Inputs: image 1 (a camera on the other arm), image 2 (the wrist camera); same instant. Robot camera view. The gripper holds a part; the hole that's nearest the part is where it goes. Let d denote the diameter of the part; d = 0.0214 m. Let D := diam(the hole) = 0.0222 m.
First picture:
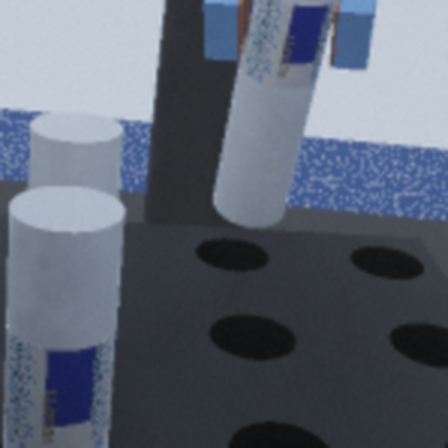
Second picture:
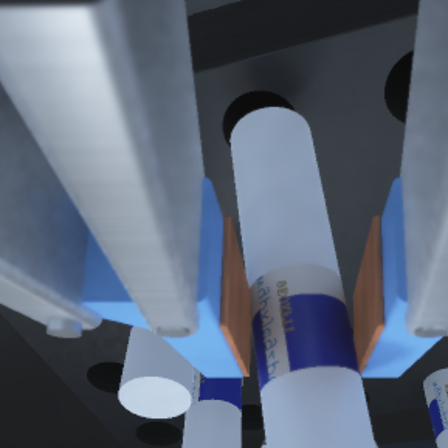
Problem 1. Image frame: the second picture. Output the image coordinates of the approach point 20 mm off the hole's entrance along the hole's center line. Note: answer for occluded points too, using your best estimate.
(261, 166)
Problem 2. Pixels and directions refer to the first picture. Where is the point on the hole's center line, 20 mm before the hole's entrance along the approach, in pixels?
(239, 192)
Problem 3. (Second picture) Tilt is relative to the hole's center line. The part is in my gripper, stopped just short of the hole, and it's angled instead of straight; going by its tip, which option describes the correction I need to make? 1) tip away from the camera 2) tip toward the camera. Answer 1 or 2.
1
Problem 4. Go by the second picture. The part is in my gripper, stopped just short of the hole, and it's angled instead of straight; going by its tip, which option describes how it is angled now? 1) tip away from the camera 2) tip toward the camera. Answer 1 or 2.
2
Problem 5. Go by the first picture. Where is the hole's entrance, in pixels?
(232, 254)
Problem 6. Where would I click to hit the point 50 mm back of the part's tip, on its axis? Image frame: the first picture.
(280, 61)
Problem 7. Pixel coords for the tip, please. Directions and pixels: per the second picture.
(270, 137)
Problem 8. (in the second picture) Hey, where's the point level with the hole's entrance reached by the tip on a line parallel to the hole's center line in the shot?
(269, 111)
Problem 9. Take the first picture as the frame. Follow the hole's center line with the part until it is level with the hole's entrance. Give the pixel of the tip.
(243, 248)
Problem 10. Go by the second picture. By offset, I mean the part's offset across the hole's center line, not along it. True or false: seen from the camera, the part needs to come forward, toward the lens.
False
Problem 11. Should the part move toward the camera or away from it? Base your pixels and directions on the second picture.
away
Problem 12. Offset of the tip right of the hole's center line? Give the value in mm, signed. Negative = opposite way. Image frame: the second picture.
+2.5
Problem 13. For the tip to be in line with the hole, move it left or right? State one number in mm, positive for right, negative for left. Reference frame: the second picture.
-2.5
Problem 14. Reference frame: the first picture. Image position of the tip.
(248, 206)
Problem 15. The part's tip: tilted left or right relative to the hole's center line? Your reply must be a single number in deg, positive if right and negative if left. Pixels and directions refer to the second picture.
-6
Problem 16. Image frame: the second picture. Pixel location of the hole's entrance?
(261, 128)
